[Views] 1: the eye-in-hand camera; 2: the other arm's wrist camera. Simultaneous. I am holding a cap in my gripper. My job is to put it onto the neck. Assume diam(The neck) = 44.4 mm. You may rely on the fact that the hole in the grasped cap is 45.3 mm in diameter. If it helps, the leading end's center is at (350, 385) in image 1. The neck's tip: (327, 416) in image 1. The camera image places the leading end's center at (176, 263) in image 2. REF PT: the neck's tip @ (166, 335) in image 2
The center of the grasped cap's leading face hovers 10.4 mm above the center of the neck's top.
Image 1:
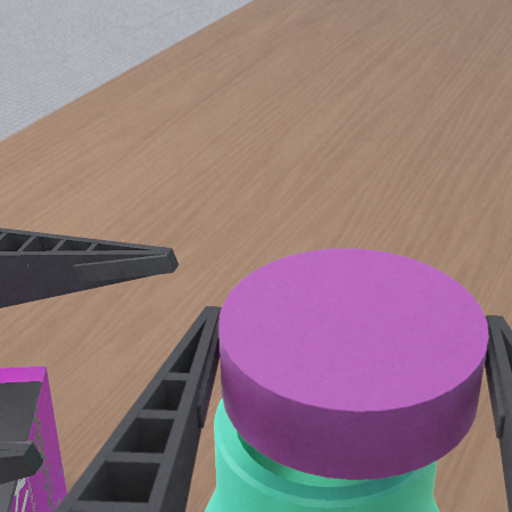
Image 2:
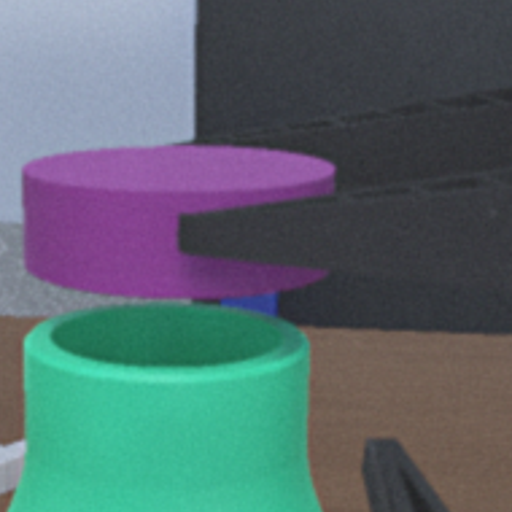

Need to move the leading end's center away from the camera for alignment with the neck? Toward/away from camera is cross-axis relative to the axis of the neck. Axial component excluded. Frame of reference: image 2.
no
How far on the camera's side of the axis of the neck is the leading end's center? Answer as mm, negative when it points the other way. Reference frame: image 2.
-4
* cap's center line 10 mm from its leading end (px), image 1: (352, 343)
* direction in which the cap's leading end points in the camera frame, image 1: [-0.04, 0.86, 0.51]
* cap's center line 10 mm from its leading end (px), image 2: (176, 200)
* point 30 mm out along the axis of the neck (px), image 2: (167, 143)
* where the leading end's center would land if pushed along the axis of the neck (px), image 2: (175, 327)
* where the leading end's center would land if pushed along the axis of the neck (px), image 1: (347, 426)
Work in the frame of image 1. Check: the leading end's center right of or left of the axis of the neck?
right
